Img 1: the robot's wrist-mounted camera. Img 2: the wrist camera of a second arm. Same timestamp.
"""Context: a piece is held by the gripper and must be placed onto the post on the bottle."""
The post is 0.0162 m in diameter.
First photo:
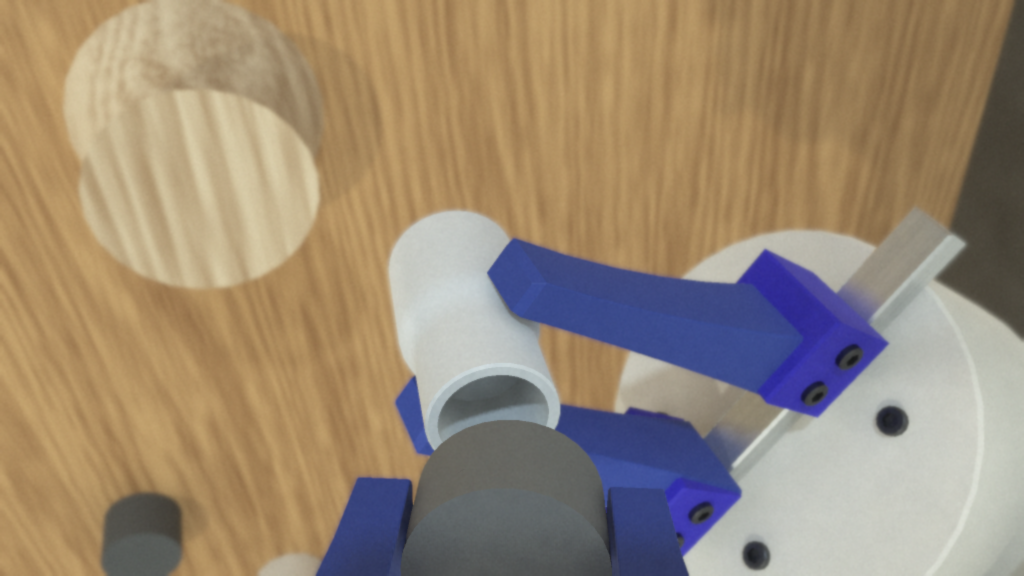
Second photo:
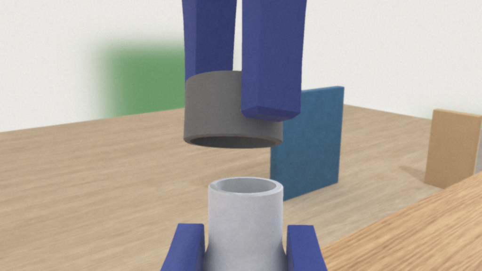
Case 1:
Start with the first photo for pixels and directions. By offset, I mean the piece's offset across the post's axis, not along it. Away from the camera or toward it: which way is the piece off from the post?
away
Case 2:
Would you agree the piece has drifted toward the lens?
No
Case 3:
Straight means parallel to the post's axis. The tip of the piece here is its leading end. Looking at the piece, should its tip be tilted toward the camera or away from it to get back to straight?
toward
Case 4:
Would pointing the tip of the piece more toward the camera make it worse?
No
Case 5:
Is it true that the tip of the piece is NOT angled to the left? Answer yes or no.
yes
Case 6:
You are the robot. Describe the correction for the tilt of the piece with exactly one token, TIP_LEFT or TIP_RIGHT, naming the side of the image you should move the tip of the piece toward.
TIP_LEFT
